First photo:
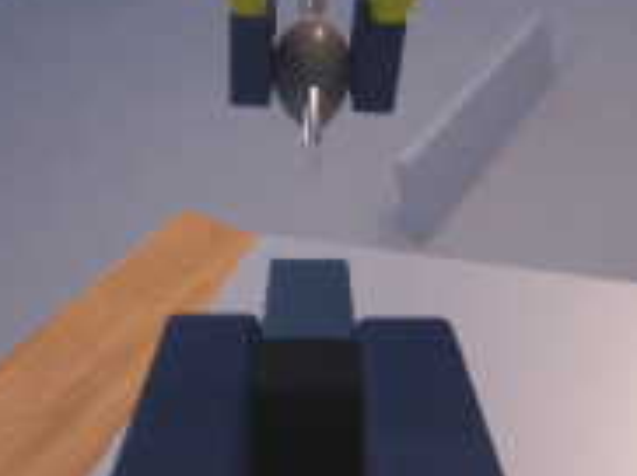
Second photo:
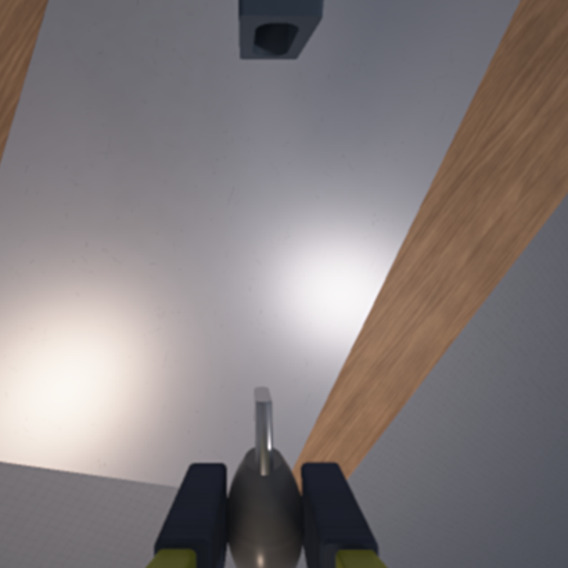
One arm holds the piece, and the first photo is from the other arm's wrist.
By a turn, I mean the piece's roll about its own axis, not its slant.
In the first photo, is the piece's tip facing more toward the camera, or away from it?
Toward

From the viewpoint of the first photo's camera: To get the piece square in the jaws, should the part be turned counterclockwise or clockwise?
Clockwise
